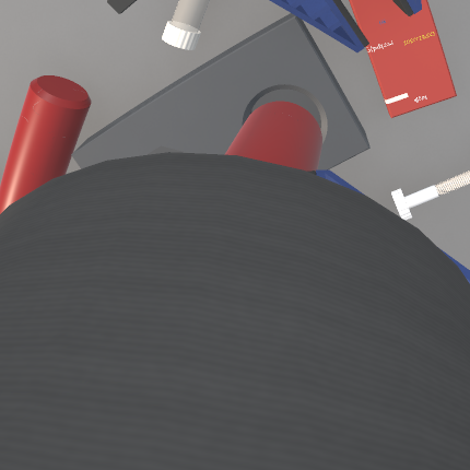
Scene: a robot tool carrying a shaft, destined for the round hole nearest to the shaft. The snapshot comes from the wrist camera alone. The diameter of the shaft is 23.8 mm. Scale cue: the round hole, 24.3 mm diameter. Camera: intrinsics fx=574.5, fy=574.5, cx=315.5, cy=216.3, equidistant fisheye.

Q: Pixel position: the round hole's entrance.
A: x=284, y=125
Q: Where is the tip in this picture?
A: x=282, y=138
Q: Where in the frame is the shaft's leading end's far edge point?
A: x=279, y=168
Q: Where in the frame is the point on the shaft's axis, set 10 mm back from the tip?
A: x=277, y=149
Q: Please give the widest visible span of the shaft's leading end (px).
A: 67
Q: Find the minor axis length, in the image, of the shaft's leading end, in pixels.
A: 62
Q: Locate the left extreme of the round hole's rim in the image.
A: x=248, y=122
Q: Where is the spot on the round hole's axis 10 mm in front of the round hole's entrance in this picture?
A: x=283, y=135
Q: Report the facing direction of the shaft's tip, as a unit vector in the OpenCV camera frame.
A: [0.08, -0.46, 0.89]
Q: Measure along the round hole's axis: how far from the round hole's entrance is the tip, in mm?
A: 21 mm
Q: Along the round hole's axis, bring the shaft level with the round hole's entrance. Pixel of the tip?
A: x=285, y=117
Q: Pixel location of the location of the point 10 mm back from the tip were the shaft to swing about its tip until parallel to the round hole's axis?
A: x=281, y=149
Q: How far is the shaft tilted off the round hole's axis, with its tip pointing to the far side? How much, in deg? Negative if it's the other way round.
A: -1.5
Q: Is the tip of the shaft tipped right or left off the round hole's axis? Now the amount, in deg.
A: 5.4° right
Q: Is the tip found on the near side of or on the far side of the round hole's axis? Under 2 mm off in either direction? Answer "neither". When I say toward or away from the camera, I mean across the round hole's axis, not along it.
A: Near side
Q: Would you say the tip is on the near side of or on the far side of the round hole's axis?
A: Near side
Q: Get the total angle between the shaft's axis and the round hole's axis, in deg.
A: 5.6
